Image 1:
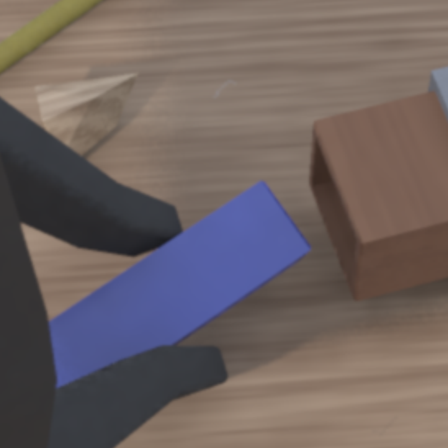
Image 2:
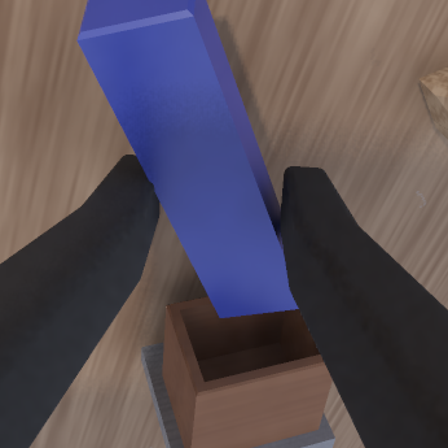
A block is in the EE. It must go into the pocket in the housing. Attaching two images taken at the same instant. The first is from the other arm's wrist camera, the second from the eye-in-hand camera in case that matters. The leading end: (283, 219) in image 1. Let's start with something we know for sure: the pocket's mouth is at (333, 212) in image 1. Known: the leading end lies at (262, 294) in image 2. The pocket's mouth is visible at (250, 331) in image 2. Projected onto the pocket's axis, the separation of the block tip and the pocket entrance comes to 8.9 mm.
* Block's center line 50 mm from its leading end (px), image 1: (57, 371)
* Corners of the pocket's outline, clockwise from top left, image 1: (315, 136), (356, 240), (350, 287), (311, 186)
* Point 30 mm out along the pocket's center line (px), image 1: (173, 253)
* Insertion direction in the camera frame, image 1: [0.96, -0.25, 0.13]
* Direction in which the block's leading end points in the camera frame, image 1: [0.79, -0.54, 0.27]
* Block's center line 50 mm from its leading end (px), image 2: (177, 98)
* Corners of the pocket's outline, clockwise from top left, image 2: (179, 310), (290, 286), (323, 353), (204, 382)
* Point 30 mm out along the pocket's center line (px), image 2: (268, 217)
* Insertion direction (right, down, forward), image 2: [-0.07, 0.79, 0.61]
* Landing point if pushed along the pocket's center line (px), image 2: (257, 325)
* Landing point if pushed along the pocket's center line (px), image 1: (330, 207)
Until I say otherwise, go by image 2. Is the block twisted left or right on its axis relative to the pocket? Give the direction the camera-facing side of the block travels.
Left
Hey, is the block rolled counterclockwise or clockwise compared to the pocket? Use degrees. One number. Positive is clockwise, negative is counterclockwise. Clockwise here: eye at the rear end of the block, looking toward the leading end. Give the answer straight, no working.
21
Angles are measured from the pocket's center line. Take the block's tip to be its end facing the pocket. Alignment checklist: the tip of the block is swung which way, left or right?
right
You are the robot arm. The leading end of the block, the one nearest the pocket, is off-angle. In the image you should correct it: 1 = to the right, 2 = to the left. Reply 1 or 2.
2
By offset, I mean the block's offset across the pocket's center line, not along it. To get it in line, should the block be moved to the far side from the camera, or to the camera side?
To the camera side, 1.6 mm.
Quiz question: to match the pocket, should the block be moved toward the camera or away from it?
Toward it
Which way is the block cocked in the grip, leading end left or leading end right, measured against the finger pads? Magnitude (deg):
Right, 18 degrees
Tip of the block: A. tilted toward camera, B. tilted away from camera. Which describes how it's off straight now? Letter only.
B
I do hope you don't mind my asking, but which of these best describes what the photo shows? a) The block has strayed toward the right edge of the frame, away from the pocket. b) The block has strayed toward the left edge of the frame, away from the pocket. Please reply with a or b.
a
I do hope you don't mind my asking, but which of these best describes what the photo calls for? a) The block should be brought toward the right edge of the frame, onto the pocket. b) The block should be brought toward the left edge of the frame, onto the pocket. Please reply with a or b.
b
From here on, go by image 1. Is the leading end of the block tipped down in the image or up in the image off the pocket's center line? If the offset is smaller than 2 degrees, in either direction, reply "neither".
Up
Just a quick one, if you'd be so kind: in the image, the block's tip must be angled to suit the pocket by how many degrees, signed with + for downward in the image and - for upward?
+18°
